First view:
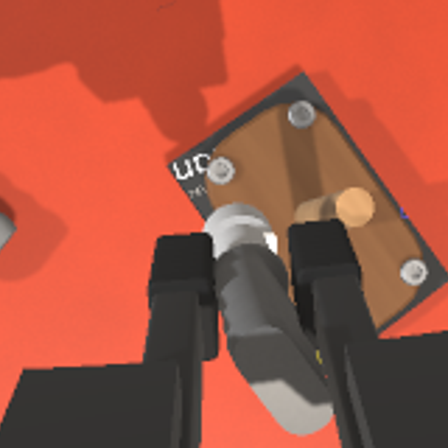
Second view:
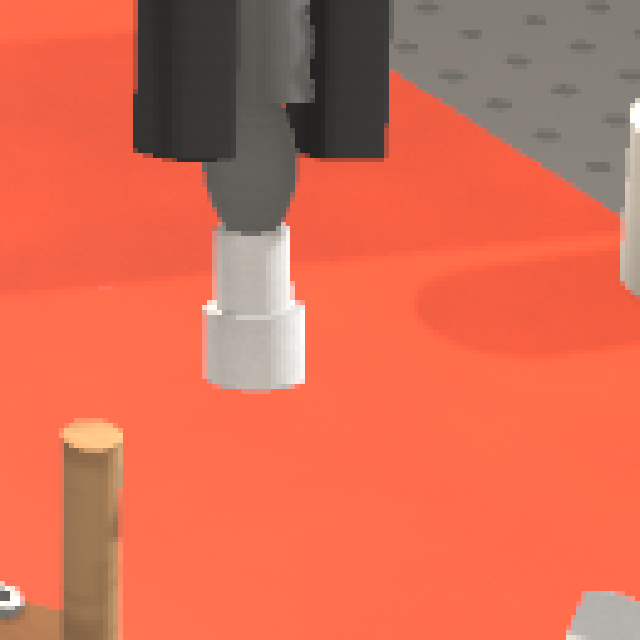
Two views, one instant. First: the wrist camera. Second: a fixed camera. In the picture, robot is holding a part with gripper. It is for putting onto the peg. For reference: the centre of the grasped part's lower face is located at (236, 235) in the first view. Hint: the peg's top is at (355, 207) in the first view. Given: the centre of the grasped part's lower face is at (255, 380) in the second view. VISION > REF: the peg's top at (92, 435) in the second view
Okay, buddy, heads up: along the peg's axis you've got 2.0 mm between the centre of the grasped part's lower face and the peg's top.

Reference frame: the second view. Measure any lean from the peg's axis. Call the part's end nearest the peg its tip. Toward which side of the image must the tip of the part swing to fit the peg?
Left

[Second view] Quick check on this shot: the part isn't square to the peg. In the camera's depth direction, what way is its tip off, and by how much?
Toward the camera, 16.8°

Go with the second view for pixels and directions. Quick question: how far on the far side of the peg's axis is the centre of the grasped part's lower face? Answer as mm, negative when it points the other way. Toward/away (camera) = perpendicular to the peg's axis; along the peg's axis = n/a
11.8

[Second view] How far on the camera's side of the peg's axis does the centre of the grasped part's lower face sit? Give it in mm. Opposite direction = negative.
-11.8

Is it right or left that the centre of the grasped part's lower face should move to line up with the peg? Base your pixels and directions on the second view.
Left

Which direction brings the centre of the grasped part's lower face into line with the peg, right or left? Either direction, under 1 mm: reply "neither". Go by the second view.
Left
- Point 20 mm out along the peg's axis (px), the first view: (383, 200)
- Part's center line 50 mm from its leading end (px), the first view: (268, 332)
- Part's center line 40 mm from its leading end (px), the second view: (247, 57)
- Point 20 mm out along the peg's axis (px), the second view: (94, 288)
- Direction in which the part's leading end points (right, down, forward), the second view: [0.04, 1.00, 0.08]
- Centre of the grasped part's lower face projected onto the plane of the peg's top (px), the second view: (255, 394)
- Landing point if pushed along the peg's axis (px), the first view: (235, 236)
